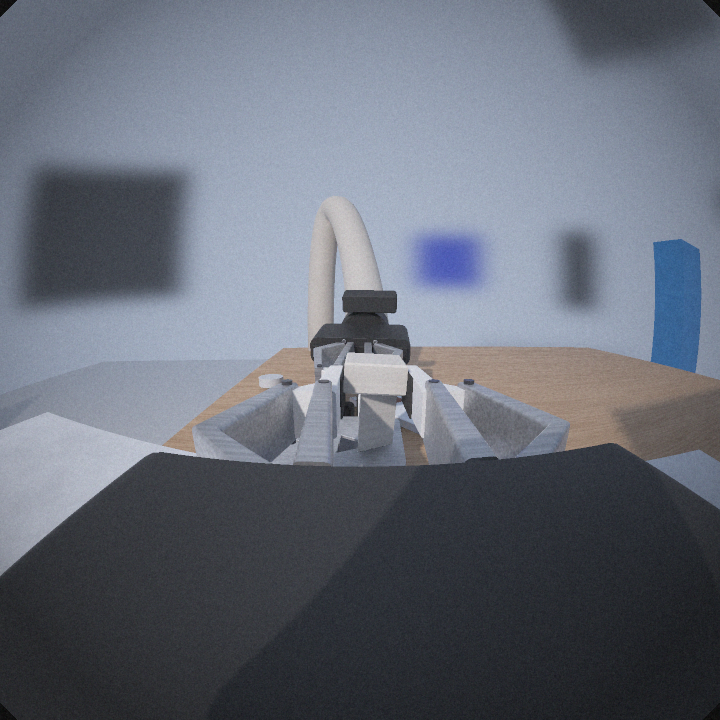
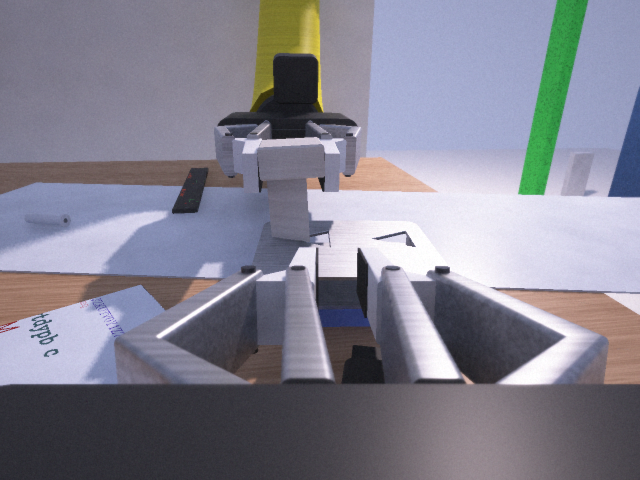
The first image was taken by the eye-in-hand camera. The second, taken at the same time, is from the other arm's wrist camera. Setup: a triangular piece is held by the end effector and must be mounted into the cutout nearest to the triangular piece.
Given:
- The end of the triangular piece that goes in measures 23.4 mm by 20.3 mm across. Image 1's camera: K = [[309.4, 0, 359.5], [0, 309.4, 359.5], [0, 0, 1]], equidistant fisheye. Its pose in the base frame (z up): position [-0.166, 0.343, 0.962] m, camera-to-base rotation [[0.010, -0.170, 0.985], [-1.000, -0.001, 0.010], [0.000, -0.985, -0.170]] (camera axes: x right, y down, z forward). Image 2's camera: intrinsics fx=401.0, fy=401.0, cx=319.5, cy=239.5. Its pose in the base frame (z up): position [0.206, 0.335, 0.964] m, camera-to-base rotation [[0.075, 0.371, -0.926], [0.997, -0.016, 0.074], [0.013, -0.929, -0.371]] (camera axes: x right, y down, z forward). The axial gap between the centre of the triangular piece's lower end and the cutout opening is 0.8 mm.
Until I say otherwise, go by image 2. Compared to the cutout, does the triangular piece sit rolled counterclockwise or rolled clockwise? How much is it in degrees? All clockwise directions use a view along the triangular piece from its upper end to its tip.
Counterclockwise, 3°

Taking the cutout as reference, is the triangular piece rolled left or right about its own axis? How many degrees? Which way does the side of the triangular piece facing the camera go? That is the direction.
Right, 3°

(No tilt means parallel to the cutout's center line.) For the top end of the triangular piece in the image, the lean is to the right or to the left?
left

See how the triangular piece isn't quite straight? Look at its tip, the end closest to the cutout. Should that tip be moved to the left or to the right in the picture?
Left

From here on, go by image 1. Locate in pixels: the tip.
(369, 443)

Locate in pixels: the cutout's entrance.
(351, 443)

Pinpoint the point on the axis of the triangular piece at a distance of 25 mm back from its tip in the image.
(372, 403)

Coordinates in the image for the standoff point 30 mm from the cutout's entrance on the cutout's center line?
(350, 395)

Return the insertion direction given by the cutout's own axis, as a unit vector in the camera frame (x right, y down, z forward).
[0.00, 0.99, 0.17]

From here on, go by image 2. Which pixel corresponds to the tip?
(296, 235)

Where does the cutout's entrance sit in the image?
(316, 238)

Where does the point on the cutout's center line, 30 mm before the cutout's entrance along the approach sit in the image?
(316, 184)

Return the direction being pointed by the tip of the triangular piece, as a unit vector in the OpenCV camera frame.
[0.04, 0.93, 0.36]

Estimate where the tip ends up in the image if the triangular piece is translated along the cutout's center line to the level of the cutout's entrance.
(296, 237)

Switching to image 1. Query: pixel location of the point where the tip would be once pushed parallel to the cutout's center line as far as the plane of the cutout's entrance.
(369, 445)

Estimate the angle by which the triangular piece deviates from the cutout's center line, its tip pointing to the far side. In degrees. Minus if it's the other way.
+1

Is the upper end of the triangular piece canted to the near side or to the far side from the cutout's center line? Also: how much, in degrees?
Near side, 1°
